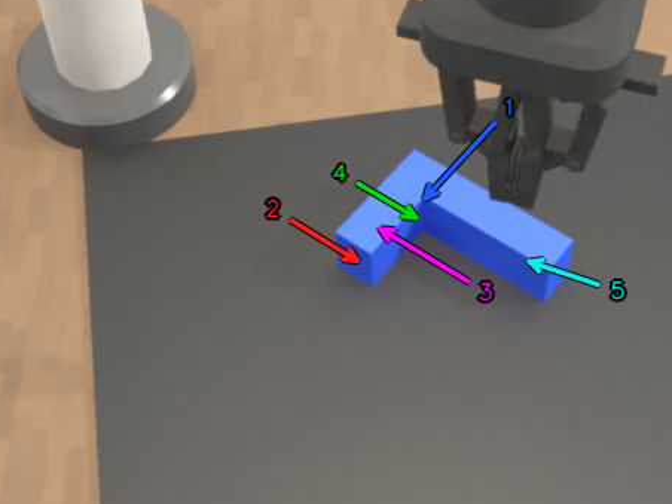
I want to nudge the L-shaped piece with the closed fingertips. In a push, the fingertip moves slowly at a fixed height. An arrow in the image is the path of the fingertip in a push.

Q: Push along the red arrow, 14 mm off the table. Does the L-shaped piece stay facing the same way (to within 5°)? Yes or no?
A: No
